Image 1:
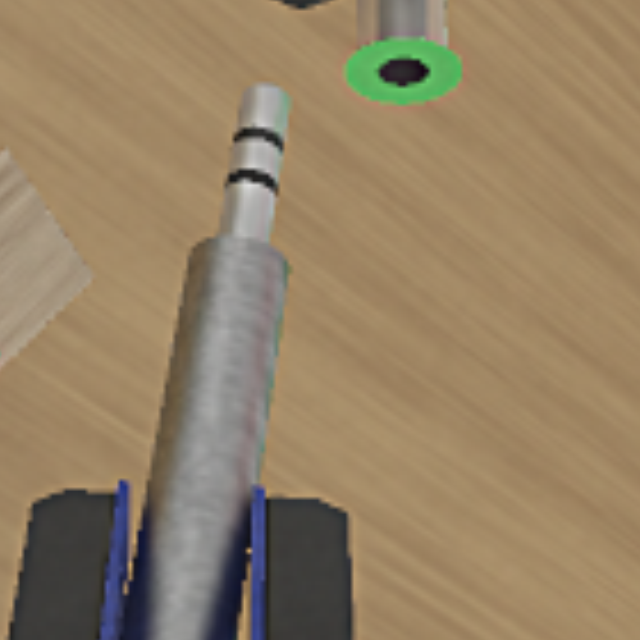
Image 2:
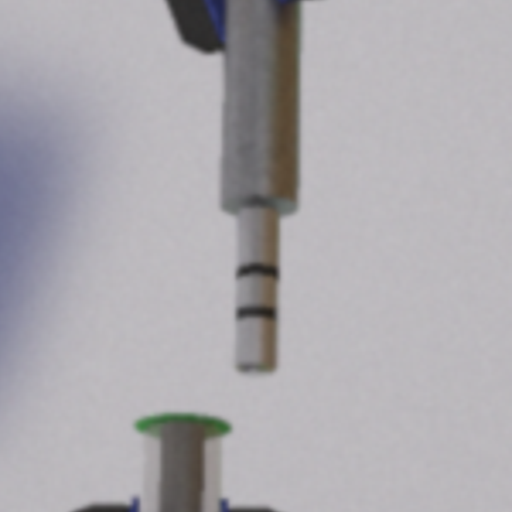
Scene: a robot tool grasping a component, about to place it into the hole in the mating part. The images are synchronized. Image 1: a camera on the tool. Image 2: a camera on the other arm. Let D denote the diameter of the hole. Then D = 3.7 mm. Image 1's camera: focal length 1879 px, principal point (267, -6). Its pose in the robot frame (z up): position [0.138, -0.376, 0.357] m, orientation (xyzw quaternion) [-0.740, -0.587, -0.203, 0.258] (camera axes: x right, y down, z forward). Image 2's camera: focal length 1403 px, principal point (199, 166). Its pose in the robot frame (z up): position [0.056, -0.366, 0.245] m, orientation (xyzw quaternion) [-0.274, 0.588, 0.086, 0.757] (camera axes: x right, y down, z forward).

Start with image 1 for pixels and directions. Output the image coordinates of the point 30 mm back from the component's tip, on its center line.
(202, 491)

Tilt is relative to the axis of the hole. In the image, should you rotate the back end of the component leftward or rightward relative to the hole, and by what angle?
Rightward, 6°

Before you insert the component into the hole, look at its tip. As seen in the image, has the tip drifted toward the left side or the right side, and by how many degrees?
The right side, 6 degrees

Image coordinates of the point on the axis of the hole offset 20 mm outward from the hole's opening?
(409, 329)

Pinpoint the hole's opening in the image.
(403, 71)

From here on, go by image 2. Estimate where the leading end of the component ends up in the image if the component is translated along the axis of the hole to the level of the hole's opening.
(255, 402)

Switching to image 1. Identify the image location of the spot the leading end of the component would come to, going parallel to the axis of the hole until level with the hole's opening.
(267, 65)

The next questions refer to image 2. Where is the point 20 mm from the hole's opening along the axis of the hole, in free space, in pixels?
(188, 211)

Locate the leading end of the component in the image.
(255, 373)

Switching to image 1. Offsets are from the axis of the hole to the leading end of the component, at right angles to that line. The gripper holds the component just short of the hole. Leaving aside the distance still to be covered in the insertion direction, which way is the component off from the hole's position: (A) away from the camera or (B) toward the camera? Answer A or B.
B

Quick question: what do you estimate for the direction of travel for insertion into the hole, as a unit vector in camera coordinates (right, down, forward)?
[0.02, -0.81, 0.59]

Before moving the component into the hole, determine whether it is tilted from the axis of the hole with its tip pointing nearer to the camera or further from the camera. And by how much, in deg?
Further, 4°

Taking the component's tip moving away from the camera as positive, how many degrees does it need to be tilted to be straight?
-4°

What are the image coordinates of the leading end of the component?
(266, 93)

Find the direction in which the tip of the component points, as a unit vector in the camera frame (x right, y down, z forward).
[0.13, -0.76, 0.64]

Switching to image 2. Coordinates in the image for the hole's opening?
(183, 427)

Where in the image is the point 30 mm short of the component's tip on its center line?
(263, 32)

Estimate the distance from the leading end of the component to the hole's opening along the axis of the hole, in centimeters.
0.24 cm

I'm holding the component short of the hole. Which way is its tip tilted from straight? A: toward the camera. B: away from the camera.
B

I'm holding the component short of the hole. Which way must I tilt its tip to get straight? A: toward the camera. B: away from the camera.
A
